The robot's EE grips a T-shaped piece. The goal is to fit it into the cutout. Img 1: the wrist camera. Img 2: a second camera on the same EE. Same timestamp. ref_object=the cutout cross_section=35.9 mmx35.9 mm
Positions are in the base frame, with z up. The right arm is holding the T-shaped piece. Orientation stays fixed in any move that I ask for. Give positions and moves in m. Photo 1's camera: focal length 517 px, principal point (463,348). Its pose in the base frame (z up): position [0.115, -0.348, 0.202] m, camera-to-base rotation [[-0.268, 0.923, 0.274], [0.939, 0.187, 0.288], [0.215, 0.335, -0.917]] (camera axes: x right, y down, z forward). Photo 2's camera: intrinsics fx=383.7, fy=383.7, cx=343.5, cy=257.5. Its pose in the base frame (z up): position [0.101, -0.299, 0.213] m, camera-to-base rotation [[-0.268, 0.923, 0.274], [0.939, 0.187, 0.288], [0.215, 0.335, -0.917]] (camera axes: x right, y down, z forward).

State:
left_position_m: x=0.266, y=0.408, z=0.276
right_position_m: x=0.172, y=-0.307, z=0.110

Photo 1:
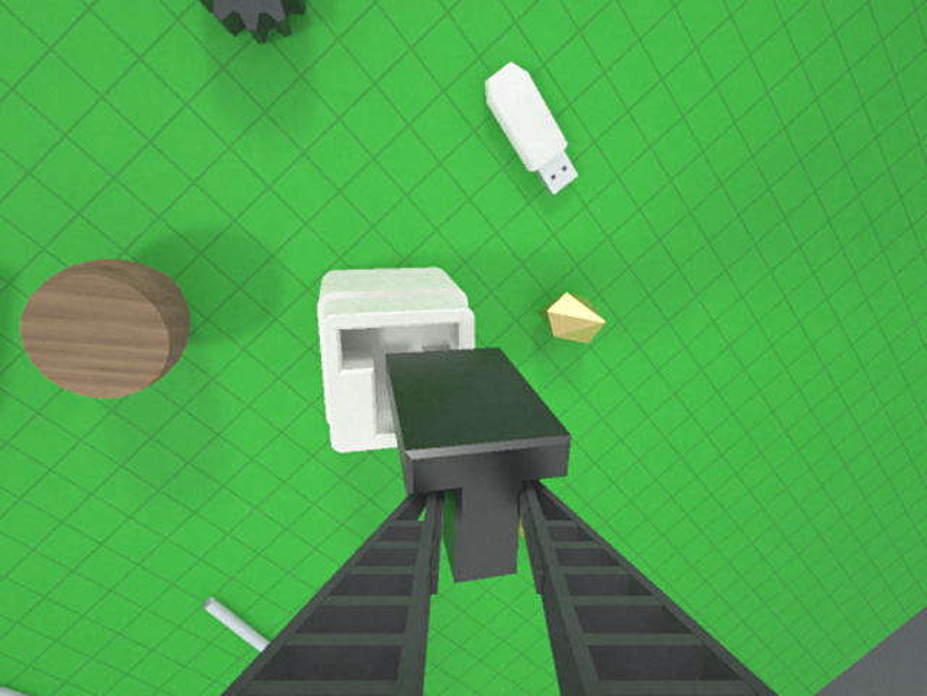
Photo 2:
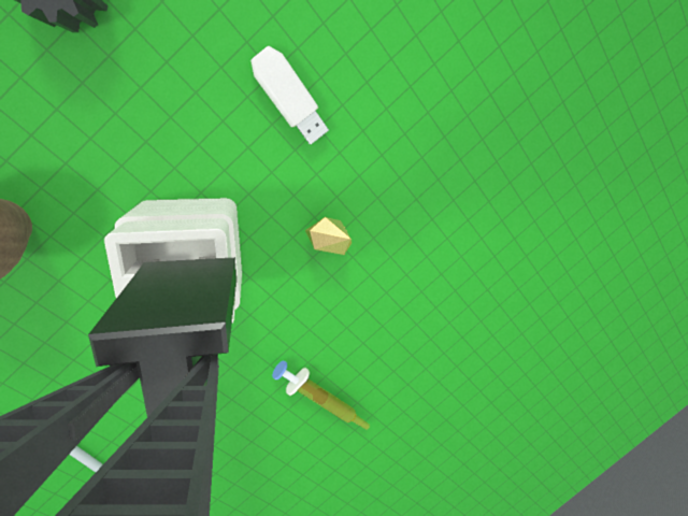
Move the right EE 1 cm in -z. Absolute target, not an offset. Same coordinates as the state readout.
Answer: x=0.172, y=-0.307, z=0.100
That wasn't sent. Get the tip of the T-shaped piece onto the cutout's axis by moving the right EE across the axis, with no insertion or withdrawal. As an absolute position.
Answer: x=0.173, y=-0.317, z=0.110
